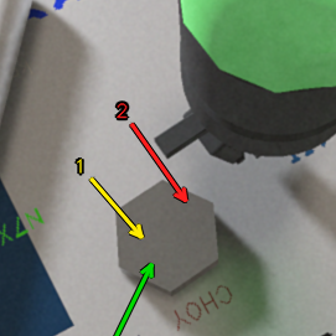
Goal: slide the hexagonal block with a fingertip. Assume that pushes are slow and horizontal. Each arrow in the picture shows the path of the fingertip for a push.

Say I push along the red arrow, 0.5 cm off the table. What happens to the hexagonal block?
It slides, and turns clockwise by about 20° (seen from above).
